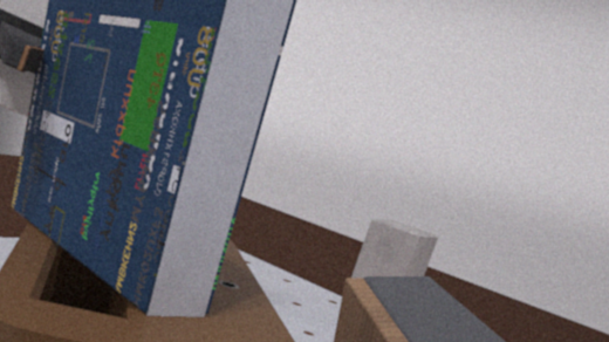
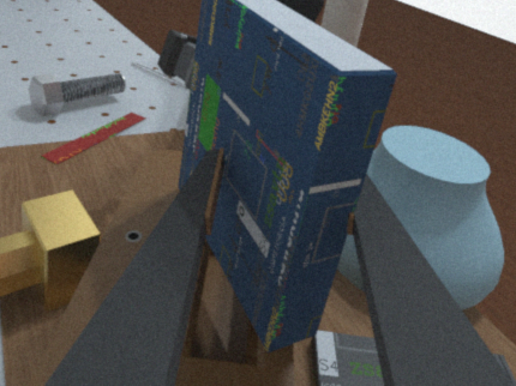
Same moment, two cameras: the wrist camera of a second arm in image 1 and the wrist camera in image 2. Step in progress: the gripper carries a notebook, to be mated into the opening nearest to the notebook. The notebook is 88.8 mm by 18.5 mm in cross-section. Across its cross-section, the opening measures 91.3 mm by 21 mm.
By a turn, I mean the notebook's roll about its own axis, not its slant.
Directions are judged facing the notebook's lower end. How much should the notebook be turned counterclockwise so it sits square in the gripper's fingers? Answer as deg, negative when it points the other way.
+29
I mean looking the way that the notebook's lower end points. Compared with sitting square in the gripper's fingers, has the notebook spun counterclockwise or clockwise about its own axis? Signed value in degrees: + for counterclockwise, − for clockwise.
+29
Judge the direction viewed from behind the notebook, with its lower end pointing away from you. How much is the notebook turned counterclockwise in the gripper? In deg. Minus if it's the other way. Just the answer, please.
+29
